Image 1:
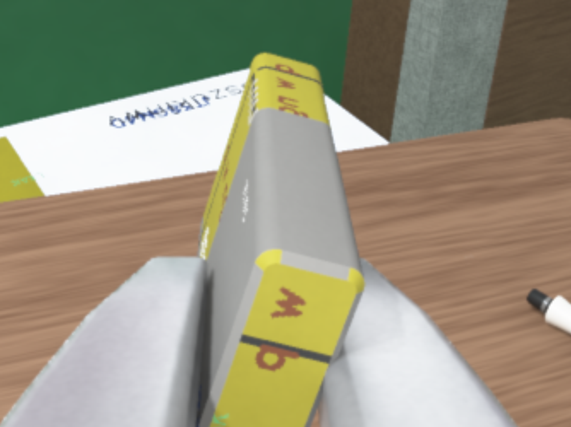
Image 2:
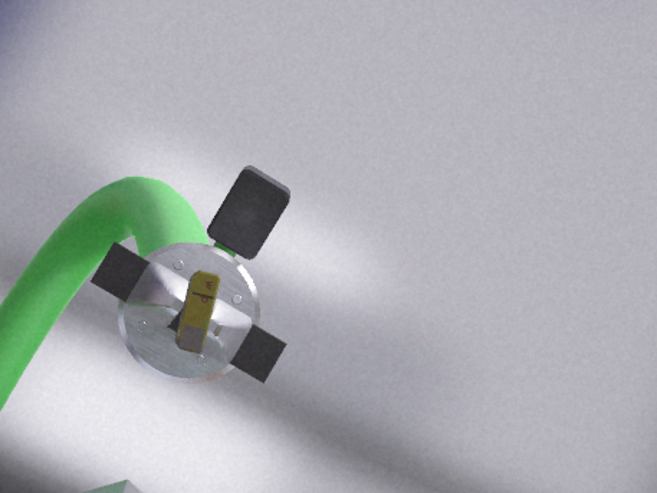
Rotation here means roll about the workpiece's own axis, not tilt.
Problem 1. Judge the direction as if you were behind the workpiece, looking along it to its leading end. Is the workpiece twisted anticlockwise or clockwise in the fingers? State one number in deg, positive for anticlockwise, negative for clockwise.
-17
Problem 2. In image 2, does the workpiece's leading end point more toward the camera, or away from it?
toward
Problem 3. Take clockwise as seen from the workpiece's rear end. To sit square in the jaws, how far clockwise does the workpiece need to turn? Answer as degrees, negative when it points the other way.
-17
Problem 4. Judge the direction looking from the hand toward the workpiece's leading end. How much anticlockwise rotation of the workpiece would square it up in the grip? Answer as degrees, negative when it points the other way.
+17
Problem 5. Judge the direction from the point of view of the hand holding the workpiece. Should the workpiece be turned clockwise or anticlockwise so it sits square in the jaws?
anticlockwise
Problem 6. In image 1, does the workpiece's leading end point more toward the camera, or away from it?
away
